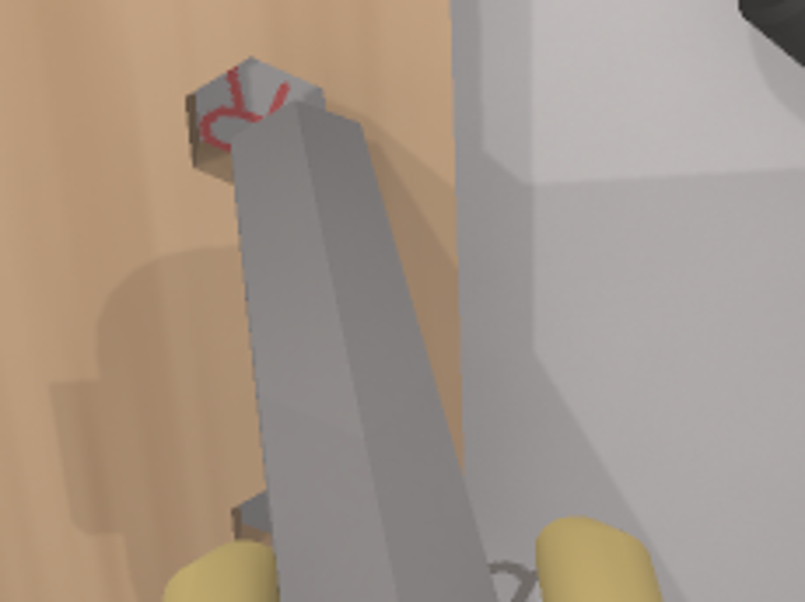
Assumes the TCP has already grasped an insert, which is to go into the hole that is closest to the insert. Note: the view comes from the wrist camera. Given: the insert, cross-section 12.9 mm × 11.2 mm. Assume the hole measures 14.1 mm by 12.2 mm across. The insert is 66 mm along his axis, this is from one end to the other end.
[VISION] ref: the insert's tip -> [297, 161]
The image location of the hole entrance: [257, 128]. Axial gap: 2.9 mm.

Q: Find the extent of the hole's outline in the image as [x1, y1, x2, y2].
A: [185, 60, 328, 194]
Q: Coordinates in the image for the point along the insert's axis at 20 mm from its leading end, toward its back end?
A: [329, 328]
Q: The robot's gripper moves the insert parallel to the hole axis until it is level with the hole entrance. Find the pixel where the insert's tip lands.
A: [299, 144]
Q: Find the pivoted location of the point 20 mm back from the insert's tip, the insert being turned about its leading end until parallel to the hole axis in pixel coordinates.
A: [283, 306]
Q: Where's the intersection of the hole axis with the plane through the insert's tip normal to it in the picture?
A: [254, 145]
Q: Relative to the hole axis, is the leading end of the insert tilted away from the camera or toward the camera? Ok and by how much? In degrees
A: toward, 5 degrees
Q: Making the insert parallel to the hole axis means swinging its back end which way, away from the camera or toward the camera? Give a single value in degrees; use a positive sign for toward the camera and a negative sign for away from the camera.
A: +5
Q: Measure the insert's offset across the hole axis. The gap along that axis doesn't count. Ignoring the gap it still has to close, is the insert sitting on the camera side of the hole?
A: No
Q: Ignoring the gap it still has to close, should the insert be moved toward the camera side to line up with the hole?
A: Yes
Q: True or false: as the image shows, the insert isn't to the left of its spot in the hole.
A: True
